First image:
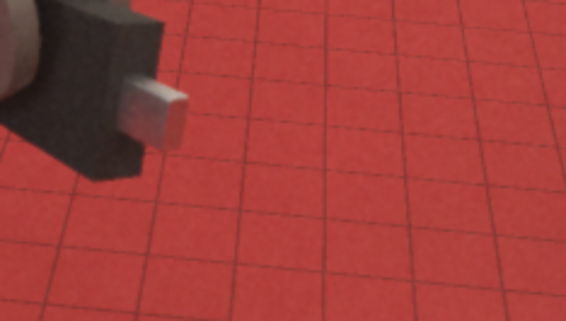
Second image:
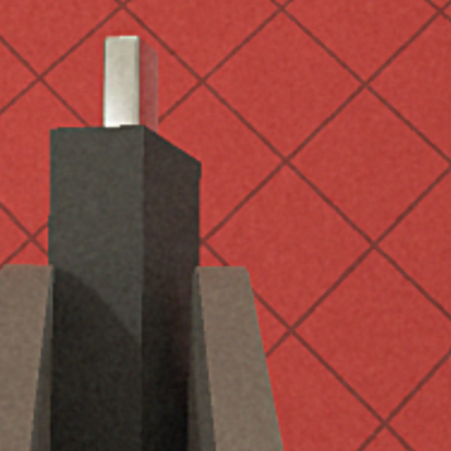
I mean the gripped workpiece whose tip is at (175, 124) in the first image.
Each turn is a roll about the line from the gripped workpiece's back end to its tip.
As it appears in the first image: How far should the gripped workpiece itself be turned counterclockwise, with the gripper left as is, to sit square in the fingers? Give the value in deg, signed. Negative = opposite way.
16
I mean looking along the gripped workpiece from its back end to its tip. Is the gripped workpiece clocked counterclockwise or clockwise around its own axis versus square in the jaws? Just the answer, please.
Counterclockwise
